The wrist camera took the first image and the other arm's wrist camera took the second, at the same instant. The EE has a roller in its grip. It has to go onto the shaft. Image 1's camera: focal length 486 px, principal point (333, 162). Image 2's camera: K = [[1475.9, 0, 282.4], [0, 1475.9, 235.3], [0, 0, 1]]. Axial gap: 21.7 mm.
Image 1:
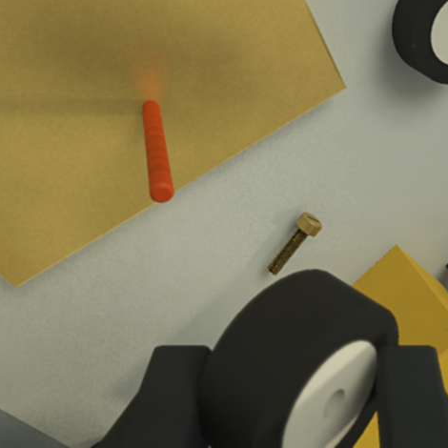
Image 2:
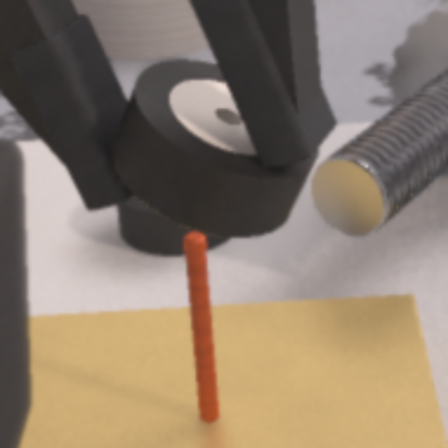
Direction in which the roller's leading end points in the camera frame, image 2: [-0.37, 0.76, 0.54]
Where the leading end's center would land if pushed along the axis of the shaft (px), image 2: (211, 299)
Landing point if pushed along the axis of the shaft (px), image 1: (247, 266)
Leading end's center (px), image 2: (201, 179)
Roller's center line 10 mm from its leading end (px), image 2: (223, 128)
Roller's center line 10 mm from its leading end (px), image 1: (322, 393)

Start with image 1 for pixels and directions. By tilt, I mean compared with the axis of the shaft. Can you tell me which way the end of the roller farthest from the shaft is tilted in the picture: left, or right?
Right

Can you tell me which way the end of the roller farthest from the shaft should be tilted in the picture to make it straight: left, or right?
Left
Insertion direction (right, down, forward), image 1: [-0.35, -0.46, 0.81]
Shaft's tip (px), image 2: (194, 235)
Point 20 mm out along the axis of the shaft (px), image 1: (172, 272)
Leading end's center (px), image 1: (277, 355)

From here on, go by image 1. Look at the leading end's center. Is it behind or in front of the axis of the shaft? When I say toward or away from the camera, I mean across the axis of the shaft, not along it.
Behind

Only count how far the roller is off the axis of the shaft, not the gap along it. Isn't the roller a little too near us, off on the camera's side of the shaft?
No
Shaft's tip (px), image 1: (162, 194)

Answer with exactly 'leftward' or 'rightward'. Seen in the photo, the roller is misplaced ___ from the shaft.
rightward
